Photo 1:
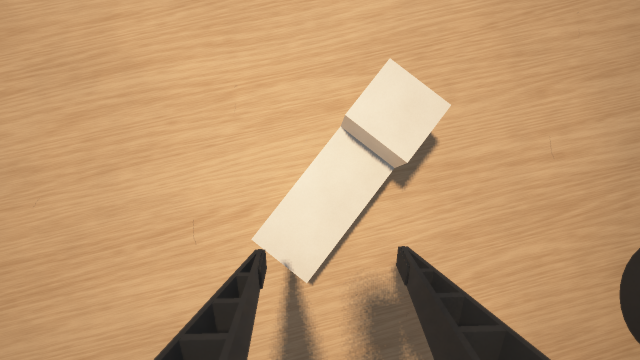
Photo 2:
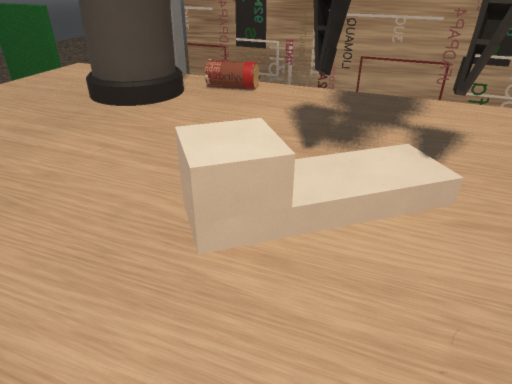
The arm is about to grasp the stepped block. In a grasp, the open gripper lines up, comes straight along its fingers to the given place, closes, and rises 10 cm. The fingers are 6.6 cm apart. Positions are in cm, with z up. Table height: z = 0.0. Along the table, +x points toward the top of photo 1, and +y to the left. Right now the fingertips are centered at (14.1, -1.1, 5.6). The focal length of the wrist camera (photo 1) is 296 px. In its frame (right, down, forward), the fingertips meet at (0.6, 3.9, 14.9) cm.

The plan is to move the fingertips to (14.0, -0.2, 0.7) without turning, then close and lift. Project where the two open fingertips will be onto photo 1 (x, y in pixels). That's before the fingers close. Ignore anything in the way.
(263, 245) and (362, 243)

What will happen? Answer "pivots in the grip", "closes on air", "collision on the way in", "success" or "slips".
collision on the way in
